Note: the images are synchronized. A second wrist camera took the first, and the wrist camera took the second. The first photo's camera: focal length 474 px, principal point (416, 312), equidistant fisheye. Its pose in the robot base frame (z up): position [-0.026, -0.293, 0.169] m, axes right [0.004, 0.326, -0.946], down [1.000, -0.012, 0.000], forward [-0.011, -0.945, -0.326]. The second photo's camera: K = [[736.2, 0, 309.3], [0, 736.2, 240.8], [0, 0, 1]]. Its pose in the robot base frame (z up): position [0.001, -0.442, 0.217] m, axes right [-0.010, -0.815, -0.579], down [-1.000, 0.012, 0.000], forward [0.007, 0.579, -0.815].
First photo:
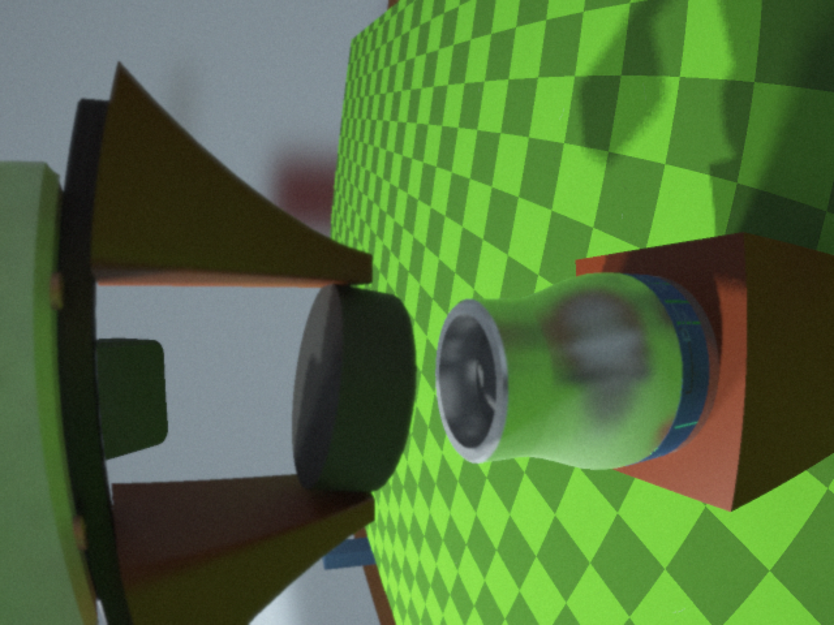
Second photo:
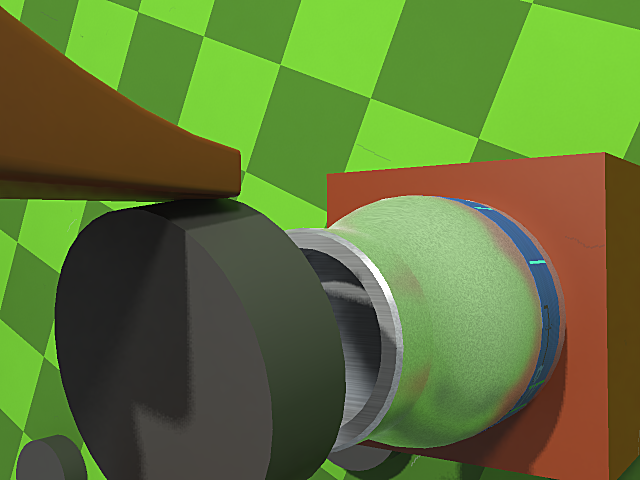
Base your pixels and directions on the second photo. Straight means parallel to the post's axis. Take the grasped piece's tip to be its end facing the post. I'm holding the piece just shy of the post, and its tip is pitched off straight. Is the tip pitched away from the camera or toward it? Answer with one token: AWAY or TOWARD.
TOWARD

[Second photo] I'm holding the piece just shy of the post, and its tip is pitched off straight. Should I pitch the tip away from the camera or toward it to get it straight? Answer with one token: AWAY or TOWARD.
AWAY

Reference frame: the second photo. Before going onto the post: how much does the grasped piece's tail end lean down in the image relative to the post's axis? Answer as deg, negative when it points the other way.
8

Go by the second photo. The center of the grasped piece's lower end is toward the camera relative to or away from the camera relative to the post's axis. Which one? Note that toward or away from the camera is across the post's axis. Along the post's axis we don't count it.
Toward
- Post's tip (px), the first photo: (464, 381)
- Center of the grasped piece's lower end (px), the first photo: (374, 392)
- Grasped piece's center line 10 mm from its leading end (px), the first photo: (323, 386)
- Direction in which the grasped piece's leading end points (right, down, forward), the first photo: [0.90, 0.16, 0.40]
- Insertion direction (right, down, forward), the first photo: [0.95, 0.00, 0.33]
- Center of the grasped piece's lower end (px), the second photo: (226, 346)
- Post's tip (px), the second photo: (300, 340)
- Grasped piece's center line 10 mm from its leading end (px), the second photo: (163, 369)
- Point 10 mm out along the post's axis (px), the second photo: (257, 348)
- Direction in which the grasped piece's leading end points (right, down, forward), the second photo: [0.64, -0.16, 0.75]
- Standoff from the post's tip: 18 mm
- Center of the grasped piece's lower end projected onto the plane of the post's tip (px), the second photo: (309, 331)
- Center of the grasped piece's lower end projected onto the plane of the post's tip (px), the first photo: (461, 387)

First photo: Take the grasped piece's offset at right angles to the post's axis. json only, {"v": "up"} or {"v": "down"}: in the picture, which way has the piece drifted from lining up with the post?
{"v": "down"}
